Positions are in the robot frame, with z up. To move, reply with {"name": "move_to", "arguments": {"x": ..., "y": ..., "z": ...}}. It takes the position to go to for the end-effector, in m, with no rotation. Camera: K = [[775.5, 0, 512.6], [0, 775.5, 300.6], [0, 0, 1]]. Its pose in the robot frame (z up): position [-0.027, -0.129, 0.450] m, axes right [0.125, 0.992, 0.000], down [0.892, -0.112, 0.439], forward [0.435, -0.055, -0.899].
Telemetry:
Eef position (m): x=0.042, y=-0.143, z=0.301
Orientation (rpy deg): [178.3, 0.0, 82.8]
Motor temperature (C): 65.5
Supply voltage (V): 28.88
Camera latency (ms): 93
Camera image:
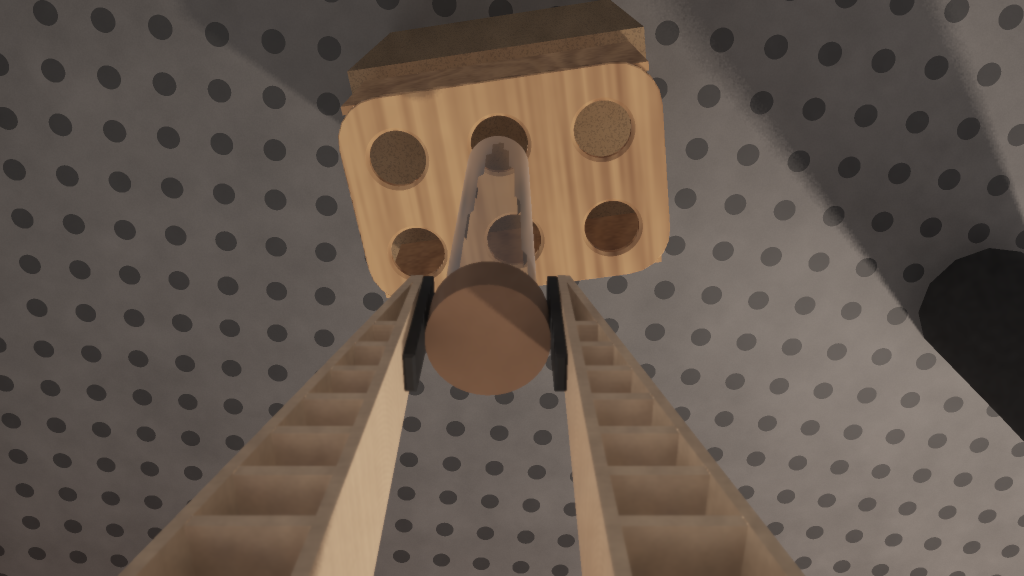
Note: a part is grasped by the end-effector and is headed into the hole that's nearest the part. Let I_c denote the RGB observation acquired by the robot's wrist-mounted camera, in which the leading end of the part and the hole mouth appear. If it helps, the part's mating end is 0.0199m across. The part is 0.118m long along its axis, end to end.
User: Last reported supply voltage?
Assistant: 28.88 V
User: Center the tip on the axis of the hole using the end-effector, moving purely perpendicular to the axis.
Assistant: {"name": "move_to", "arguments": {"x": 0.042, "y": -0.143, "z": 0.301}}
